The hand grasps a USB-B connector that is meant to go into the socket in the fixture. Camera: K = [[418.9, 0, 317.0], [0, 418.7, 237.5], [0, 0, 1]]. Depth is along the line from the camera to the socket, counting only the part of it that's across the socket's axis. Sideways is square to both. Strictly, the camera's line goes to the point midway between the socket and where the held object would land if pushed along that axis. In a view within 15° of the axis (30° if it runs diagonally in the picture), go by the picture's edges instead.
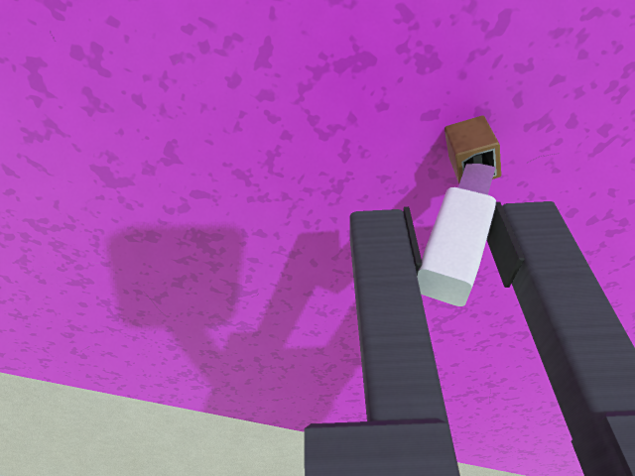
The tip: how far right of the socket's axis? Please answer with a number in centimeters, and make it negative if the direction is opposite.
-0.11

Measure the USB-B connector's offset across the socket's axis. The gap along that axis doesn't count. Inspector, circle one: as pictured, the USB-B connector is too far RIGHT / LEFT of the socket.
Left

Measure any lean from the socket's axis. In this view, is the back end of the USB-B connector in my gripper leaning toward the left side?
Yes

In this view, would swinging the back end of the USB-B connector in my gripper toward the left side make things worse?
Yes

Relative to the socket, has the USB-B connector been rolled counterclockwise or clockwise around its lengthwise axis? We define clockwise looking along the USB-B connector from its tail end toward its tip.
Clockwise

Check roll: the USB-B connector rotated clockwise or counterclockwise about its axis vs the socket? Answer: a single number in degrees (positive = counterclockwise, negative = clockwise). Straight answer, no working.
-17

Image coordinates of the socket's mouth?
(479, 166)

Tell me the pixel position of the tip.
(478, 174)

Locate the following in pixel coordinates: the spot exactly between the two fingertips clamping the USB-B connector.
(447, 219)

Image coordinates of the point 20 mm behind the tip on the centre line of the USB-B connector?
(461, 227)

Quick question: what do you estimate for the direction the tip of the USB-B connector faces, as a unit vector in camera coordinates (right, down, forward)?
[0.41, -0.73, 0.54]

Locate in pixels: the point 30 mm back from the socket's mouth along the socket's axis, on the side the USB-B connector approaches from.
(515, 245)

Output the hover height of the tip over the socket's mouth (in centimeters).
0.29

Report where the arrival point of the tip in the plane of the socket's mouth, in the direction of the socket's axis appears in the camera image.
(475, 168)

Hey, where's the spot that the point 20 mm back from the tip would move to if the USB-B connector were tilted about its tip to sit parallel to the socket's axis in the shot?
(500, 225)
